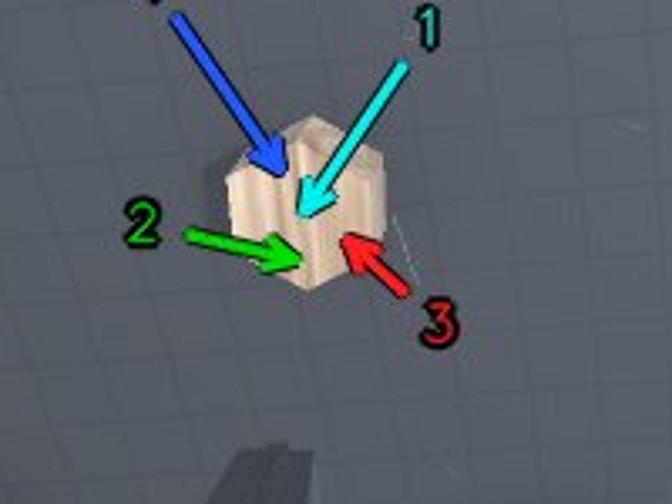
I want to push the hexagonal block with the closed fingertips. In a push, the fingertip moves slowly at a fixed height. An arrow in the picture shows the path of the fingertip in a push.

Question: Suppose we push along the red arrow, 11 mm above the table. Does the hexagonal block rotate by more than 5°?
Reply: No
